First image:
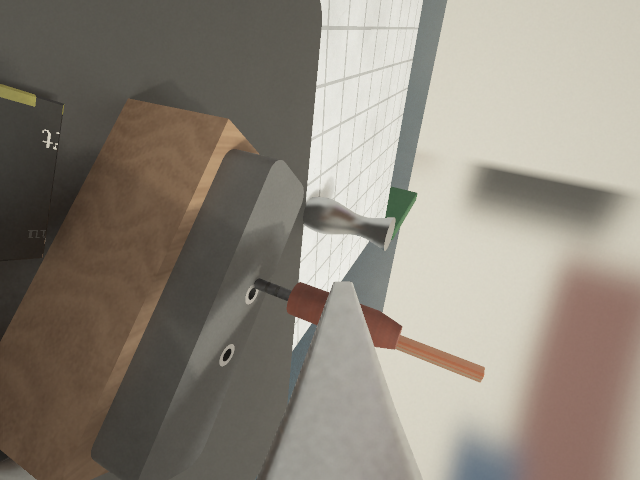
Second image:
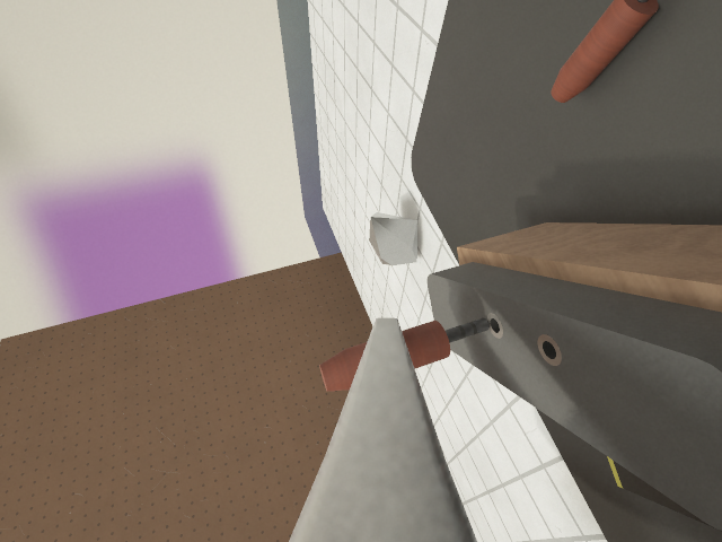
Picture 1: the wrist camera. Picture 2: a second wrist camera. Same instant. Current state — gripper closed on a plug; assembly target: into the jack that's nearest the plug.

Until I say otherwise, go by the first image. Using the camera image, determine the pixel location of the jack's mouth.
(251, 293)
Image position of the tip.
(256, 282)
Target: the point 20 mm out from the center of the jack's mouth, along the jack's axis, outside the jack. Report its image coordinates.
(308, 316)
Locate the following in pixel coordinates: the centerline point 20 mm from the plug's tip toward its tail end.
(313, 304)
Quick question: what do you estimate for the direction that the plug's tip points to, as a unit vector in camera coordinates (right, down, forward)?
[-0.90, -0.28, 0.33]
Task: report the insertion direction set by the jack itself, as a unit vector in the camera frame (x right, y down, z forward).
[-0.90, -0.28, 0.33]
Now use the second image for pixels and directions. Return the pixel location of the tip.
(486, 323)
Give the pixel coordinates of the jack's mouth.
(495, 325)
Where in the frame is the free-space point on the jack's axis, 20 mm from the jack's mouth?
(425, 348)
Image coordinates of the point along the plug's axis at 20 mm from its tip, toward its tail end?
(419, 345)
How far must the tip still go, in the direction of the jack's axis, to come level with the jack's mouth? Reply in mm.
0.1 mm
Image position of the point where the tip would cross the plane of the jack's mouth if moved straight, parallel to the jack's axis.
(487, 323)
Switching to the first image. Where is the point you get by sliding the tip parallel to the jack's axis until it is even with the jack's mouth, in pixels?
(255, 282)
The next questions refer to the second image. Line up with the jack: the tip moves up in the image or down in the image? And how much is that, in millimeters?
1.2 mm down
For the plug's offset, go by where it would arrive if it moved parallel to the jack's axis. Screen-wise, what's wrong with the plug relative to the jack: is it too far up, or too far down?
It's too far up on the screen.
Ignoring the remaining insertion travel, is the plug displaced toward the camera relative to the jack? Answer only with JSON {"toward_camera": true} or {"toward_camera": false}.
{"toward_camera": false}
